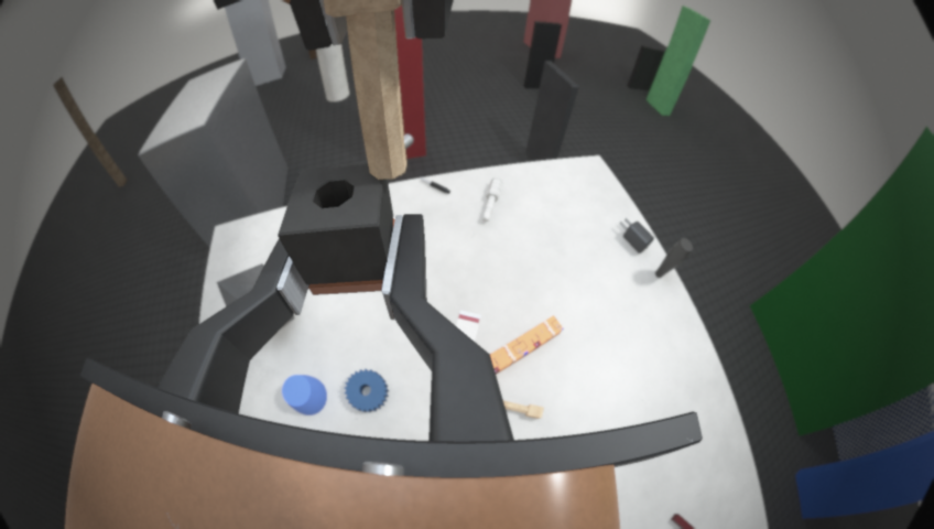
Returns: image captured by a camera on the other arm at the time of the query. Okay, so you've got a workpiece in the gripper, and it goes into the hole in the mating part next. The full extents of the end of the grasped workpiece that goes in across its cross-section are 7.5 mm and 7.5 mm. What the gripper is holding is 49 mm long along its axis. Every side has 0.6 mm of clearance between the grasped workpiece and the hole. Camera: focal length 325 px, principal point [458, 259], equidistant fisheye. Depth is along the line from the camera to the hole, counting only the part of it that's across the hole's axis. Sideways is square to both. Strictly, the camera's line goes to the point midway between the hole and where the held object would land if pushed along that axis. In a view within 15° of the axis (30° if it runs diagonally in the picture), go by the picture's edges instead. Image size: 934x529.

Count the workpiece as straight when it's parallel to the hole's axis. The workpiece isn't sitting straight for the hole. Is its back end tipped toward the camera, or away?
Away
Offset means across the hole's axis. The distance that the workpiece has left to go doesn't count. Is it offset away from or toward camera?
Away
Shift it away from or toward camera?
Toward
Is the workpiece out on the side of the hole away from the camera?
Yes
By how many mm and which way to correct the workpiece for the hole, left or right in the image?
13 mm left
